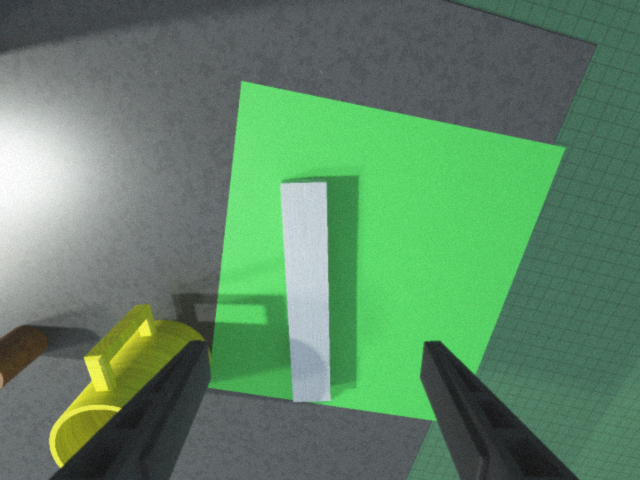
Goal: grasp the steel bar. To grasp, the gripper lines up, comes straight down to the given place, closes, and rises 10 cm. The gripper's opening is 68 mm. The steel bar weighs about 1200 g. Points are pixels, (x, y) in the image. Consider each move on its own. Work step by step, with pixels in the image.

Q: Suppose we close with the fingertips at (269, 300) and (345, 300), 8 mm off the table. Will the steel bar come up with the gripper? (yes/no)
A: Way in: clear.
The fingers overlap it by 12 mm from their tips.
Width at the pads: 35 mm
Once gripped, the pads press on it head-on.
Weight: about 1200 g
Center of mass: (308, 298), 3 mm horizontally from the middle of where it's gripped
The pads can hold that.
Answer: yes

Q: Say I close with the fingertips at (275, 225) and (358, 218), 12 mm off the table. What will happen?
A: Way in: clear.
The fingers overlap it by 8 mm from their tips.
Width at the pads: 37 mm
Once gripped, the pads press on it about 5° from head-on.
Weight: about 1200 g
Center of mass: (308, 298), 70 mm horizontally from the middle of where it's gripped
That's more twist than the pads can resist.
Answer: It swings in the fingers, since they grip too far from its center of mass.
